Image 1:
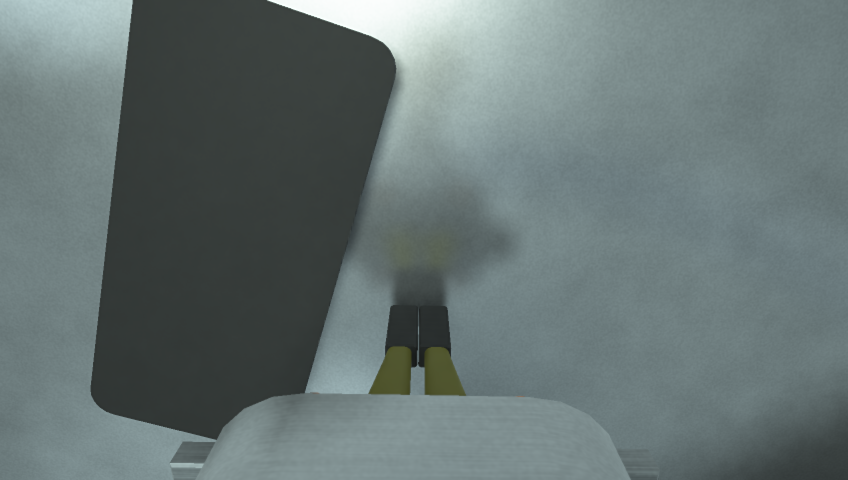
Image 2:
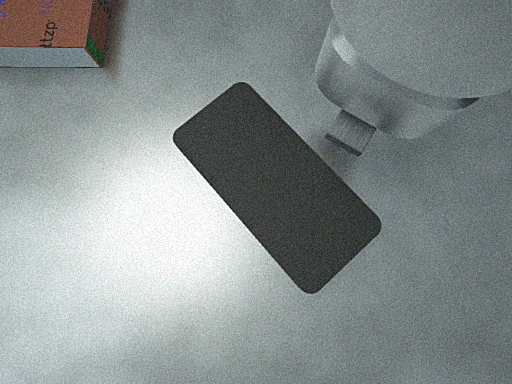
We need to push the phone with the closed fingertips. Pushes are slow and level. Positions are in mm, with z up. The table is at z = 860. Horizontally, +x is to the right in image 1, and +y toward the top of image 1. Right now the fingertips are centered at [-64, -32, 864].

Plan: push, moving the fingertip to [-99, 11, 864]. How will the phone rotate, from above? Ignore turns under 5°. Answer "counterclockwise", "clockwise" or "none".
counterclockwise

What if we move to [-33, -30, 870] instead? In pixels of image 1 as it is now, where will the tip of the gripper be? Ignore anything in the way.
[523, 316]

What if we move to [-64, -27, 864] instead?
[418, 301]
